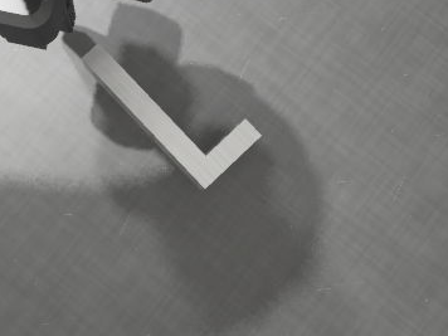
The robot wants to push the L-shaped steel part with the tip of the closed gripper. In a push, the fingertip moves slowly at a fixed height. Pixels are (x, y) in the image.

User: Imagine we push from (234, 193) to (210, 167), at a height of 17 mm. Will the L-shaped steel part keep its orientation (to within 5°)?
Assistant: Yes.
